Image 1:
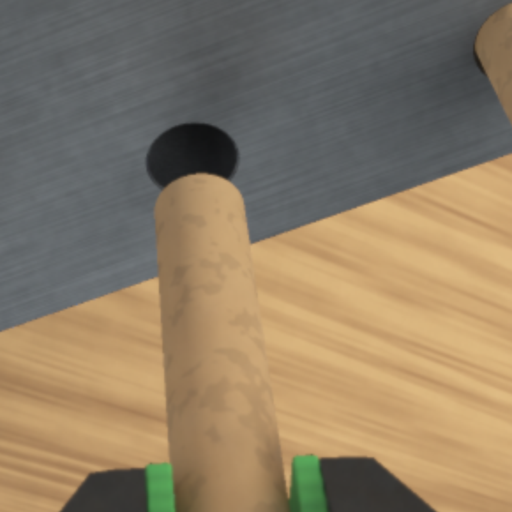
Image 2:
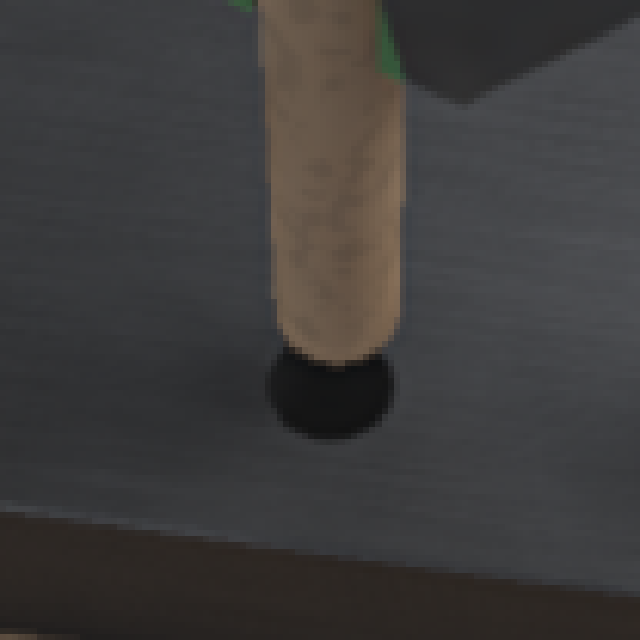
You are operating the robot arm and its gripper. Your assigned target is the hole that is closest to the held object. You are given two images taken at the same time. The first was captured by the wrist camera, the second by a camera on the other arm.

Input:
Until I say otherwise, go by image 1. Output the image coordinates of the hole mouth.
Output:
(192, 161)
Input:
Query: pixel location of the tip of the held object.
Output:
(199, 209)
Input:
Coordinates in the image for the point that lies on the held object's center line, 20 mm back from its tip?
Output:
(216, 369)
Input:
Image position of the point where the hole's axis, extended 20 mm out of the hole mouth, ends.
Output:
(210, 301)
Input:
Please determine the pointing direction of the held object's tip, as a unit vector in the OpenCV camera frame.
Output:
[-0.08, -0.62, 0.78]
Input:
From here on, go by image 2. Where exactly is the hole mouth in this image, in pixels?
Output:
(330, 383)
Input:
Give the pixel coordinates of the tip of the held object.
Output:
(337, 308)
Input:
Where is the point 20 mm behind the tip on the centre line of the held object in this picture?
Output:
(335, 143)
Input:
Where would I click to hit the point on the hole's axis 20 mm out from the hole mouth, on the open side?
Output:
(331, 234)
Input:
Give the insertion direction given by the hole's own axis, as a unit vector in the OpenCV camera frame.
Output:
[-0.02, 0.48, 0.87]
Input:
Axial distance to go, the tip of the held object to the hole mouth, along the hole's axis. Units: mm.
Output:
8.9 mm
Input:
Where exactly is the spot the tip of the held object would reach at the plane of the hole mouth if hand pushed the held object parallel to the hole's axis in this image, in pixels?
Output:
(336, 371)
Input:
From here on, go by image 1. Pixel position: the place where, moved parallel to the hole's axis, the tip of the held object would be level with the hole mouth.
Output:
(192, 152)
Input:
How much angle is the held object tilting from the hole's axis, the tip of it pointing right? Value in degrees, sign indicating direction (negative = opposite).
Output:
1
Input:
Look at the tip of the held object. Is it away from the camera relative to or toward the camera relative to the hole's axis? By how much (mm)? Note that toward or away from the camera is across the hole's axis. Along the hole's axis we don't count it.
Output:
toward, 1.0 mm
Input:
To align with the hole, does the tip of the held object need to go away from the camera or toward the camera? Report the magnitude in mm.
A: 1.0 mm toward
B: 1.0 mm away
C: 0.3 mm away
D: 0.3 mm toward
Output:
B
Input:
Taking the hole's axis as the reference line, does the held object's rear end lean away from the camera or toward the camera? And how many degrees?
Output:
0°
